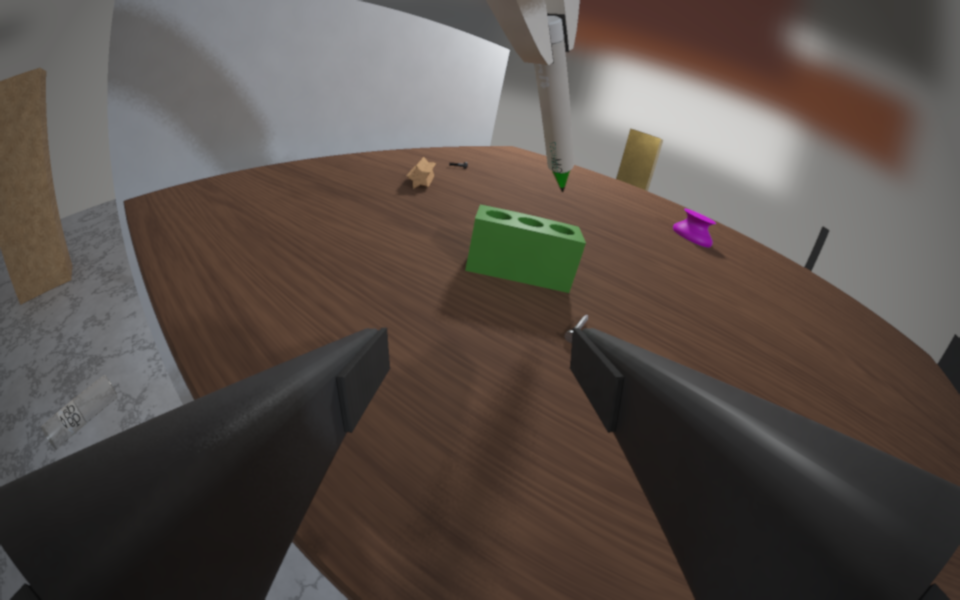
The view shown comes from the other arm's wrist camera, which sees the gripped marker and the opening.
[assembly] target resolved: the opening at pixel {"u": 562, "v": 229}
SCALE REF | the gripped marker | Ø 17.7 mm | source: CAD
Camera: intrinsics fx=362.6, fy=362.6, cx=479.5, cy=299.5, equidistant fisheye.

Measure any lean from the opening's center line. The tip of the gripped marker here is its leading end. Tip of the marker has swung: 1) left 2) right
2
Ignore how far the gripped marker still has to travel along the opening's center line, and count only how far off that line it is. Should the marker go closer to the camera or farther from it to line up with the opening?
Closer
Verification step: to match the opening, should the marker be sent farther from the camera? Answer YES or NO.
NO
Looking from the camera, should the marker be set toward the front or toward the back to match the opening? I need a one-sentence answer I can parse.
It should be set toward the front.
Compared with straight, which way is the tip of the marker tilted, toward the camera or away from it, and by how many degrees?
Away from the camera, 32°
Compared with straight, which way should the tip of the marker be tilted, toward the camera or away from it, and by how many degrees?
Toward the camera, 32°
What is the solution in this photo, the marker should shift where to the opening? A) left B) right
B
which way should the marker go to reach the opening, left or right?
right
